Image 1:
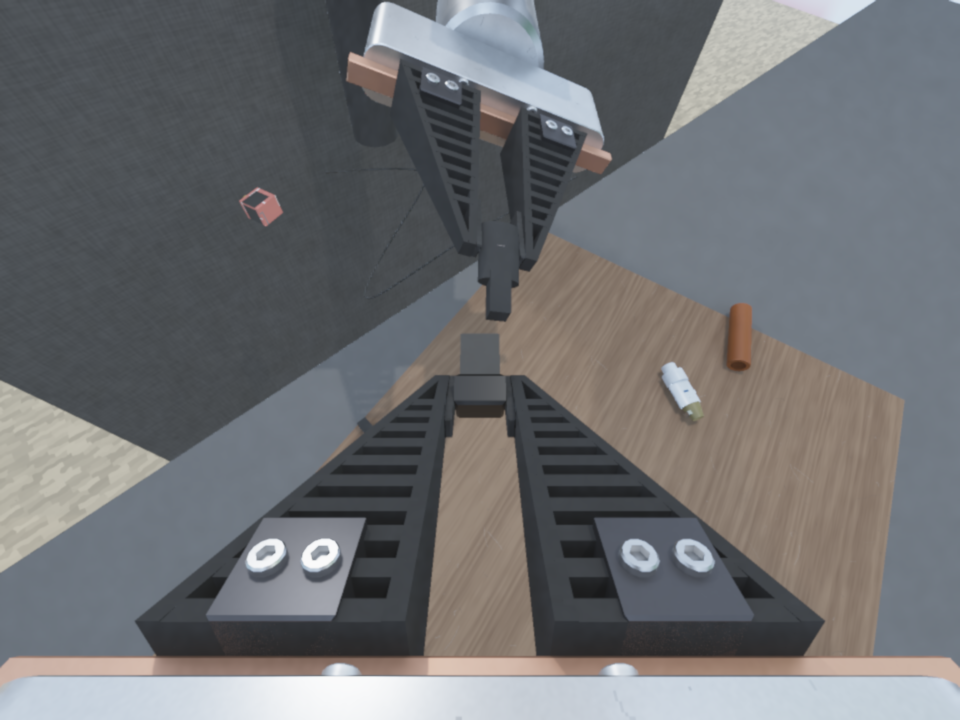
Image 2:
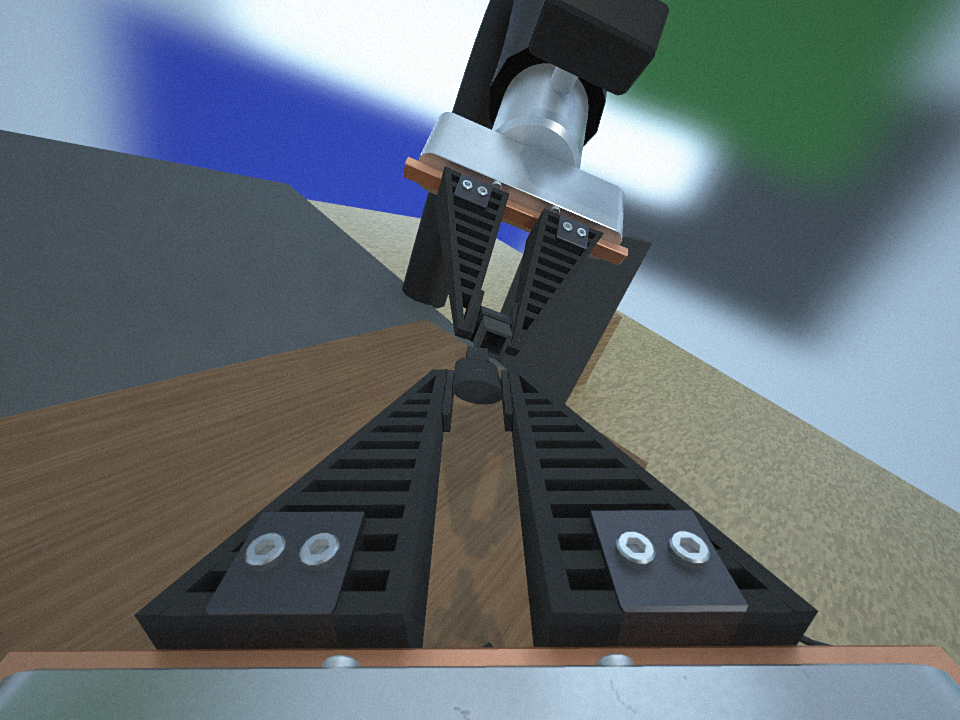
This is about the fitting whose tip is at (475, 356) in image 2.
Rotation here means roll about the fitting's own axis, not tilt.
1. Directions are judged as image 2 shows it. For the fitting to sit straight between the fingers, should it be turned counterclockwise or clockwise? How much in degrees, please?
10° counterclockwise

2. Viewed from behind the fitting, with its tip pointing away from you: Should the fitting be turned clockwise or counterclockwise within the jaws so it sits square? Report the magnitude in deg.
10° counterclockwise

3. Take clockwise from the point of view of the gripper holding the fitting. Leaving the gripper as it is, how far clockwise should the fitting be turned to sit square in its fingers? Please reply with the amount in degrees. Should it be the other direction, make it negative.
-10
